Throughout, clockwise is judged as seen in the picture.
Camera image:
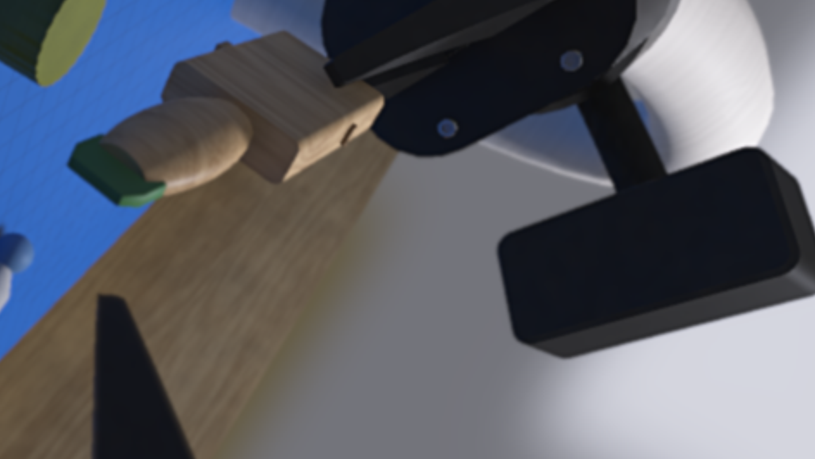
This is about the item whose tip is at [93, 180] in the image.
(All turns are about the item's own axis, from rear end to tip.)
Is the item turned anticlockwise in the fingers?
Yes

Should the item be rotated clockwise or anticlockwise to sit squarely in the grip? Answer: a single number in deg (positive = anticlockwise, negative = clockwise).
-27
